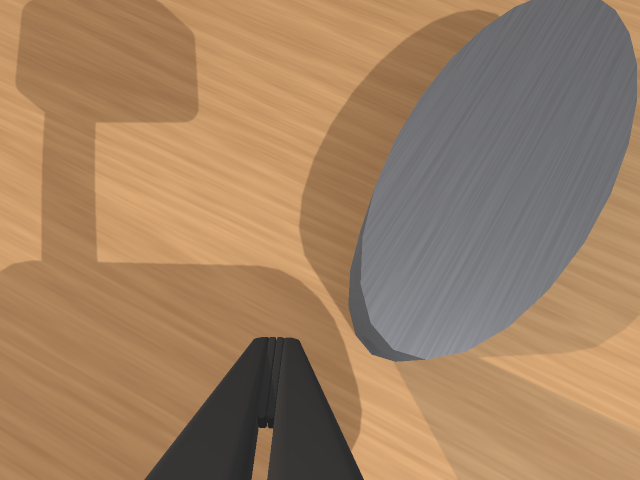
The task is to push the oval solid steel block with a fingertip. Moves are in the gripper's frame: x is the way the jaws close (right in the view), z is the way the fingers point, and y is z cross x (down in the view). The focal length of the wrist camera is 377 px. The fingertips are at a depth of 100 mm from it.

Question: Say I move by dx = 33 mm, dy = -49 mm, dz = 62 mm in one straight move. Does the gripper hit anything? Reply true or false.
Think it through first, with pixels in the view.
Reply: Path of the gripper's tip: (277, 342) to (390, 98)
Height above the table: 27 mm to 27 mm
After 27 mm, a finger hits the oval solid steel block at (366, 304).
Answer: true
